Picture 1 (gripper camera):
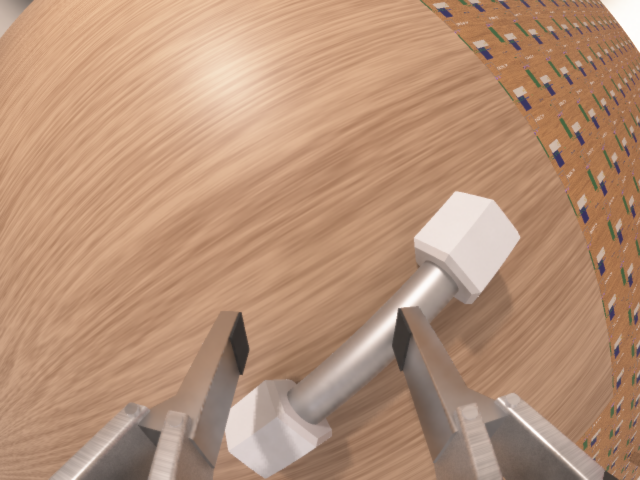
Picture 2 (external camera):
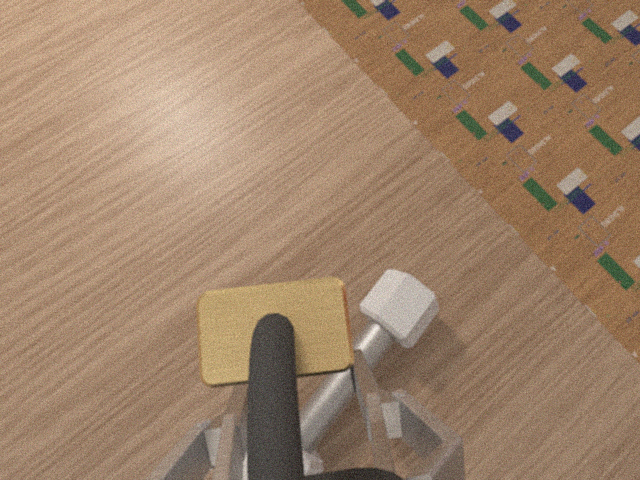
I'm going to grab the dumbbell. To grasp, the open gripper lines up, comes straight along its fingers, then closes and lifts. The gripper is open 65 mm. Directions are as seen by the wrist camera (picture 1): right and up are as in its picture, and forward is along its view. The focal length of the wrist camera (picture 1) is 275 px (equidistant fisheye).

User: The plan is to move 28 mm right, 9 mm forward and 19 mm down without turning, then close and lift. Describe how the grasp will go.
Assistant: A finger hits the dumbbell on the way in.

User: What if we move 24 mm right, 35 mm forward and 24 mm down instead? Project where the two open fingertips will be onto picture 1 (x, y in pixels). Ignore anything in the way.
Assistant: [304, 353] and [415, 346]

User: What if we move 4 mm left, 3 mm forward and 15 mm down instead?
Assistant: [241, 359] and [382, 357]

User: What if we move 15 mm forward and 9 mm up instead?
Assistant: [252, 303] and [387, 300]

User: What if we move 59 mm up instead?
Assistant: [243, 195] and [396, 191]
